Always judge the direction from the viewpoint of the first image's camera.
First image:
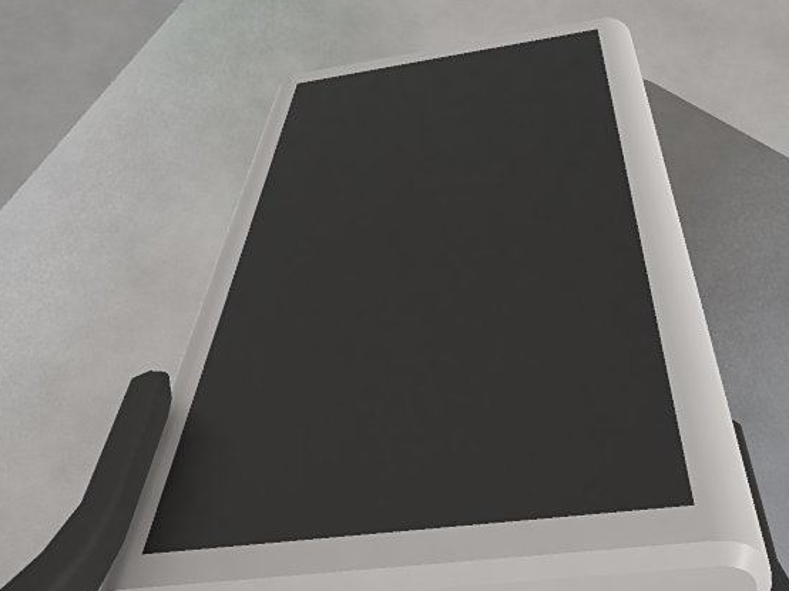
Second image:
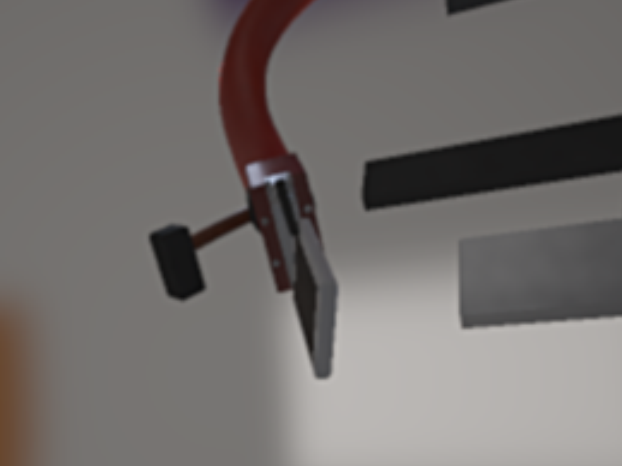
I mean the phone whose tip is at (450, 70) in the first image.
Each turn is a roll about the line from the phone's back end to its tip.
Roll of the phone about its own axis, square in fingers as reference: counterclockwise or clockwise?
counterclockwise
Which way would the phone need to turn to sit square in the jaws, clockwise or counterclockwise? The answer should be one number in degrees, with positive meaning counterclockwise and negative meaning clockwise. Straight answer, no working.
-15
